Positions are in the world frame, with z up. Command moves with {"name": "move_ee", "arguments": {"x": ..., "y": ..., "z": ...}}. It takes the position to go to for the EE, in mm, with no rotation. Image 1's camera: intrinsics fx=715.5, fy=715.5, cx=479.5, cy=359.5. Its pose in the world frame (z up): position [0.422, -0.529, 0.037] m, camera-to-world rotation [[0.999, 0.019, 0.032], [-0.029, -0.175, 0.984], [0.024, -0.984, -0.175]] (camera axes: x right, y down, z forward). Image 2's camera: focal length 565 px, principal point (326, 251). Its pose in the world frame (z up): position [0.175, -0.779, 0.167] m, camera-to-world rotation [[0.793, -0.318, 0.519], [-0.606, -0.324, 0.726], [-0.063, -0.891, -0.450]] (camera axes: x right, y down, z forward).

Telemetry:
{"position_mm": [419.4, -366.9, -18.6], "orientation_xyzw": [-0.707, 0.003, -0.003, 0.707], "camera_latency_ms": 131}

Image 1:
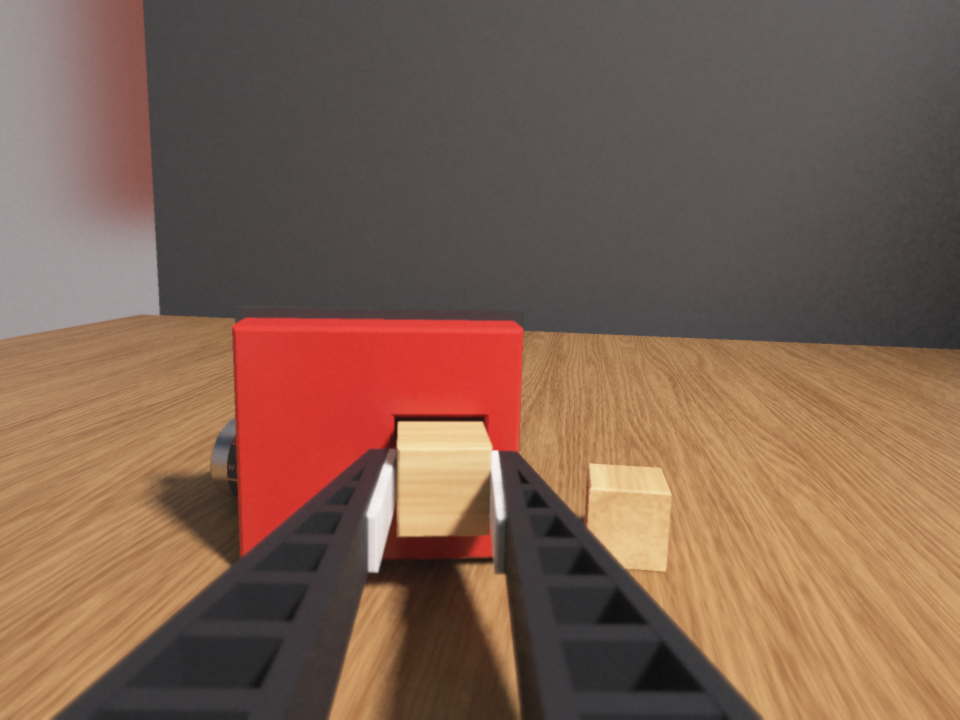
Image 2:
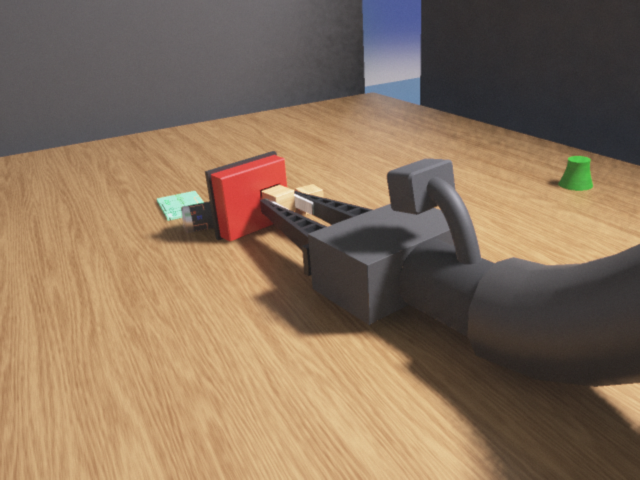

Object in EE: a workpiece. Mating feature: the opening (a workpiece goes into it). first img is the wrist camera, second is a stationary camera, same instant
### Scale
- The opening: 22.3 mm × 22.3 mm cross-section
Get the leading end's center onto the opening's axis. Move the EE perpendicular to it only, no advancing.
{"name": "move_ee", "arguments": {"x": 419.3, "y": -366.9, "z": -18.6}}
